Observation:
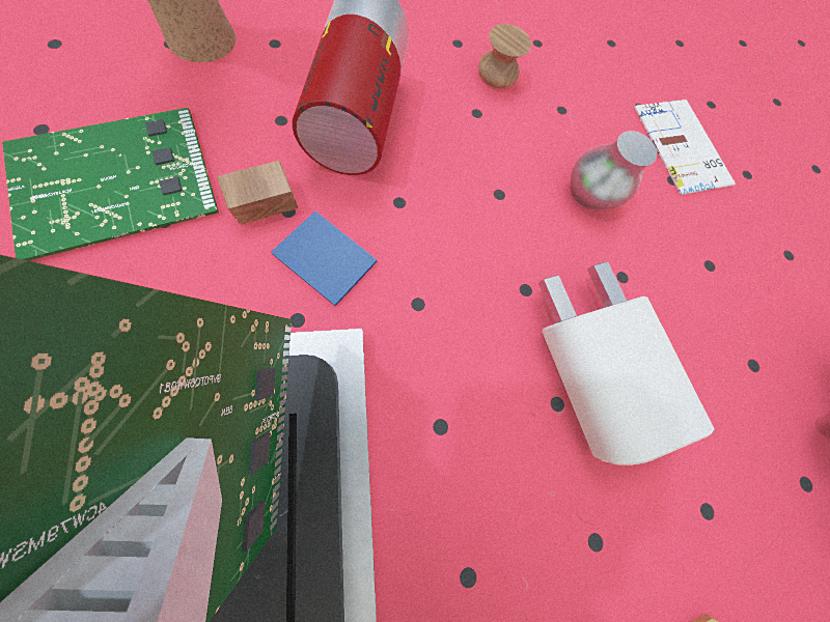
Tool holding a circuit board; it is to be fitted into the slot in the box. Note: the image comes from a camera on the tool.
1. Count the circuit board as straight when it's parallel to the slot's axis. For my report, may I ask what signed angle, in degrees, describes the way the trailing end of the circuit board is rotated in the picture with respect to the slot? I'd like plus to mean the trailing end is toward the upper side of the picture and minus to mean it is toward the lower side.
-9°
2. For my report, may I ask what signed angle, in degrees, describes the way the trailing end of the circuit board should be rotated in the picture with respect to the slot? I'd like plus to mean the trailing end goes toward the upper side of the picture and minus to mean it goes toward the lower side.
+9°
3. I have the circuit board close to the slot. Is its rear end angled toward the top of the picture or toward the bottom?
Bottom
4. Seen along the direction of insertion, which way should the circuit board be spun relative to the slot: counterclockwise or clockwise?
It should be spun counterclockwise.
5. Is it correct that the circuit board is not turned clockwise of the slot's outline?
No
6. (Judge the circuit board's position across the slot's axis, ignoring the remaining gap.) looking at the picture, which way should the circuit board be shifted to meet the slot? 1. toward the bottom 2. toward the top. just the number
1
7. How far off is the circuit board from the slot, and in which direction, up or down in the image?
25 mm up
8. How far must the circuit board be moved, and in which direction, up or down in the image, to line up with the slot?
25 mm down
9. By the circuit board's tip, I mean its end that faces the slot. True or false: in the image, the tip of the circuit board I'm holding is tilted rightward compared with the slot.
True
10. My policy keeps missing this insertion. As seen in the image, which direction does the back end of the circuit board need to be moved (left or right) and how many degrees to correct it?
Right, 7 degrees
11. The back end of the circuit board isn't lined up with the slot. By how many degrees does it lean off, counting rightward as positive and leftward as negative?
-7°
